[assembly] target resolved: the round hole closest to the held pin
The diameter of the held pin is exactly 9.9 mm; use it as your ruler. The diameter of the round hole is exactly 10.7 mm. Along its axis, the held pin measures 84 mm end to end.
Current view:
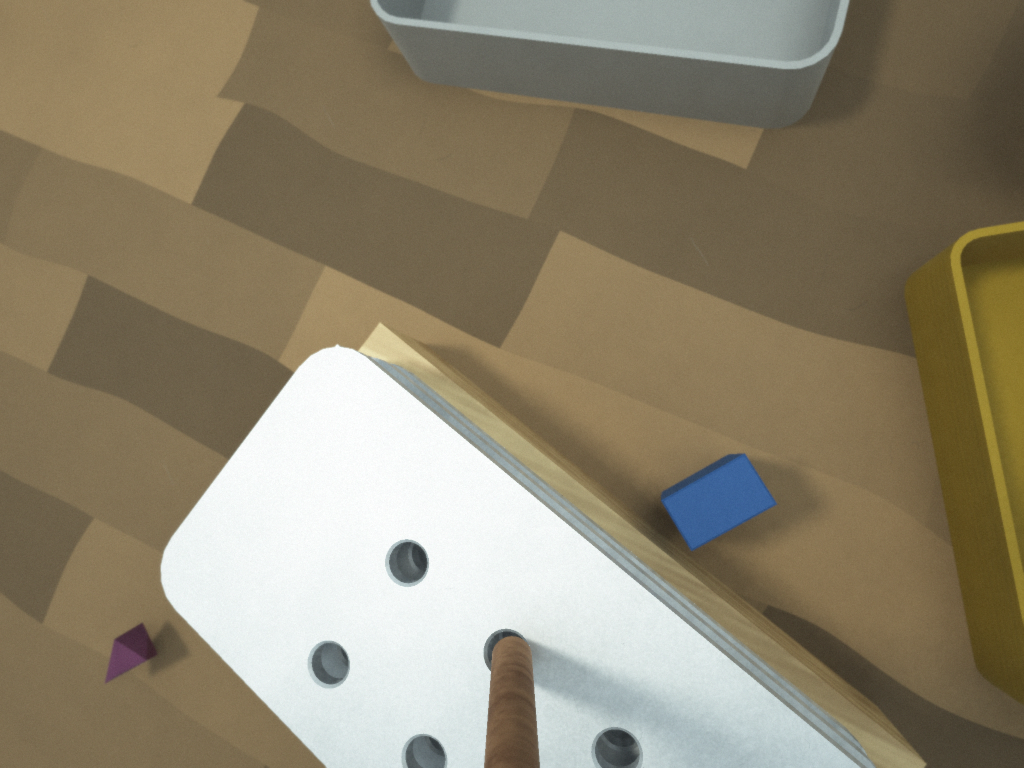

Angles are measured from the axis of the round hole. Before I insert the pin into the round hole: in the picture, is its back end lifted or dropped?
Dropped
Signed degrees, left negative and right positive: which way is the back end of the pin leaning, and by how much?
+12°
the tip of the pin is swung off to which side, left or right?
left
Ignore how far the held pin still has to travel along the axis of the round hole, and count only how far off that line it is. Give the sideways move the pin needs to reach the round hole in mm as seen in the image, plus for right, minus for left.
-1.6 mm
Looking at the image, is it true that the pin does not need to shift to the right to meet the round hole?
Yes
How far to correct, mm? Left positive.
1.6 mm
